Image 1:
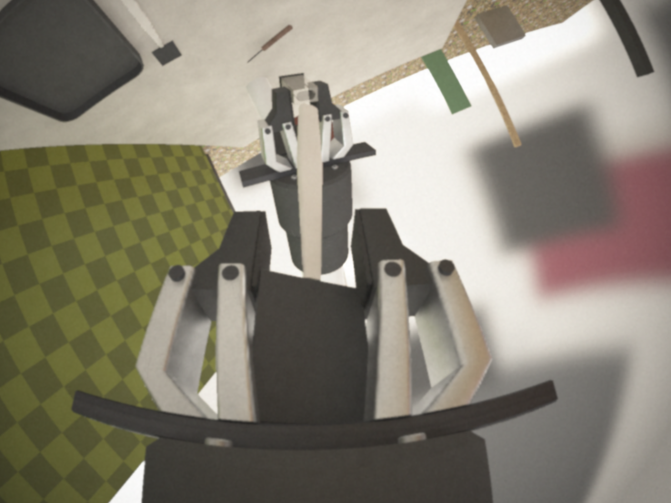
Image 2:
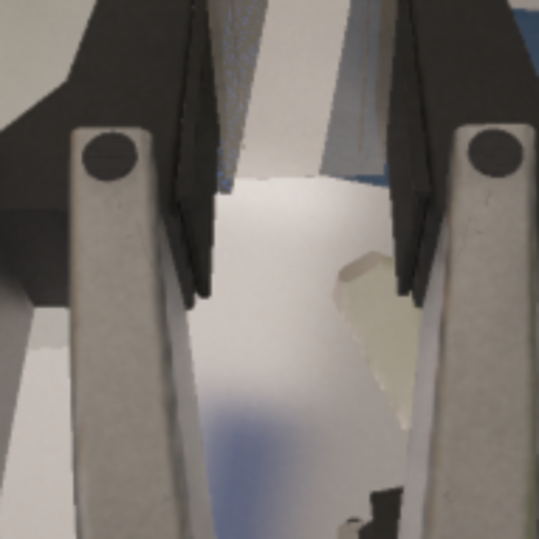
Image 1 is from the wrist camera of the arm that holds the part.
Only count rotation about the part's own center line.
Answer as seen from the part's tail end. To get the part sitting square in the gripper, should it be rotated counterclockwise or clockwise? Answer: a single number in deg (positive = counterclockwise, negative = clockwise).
+22
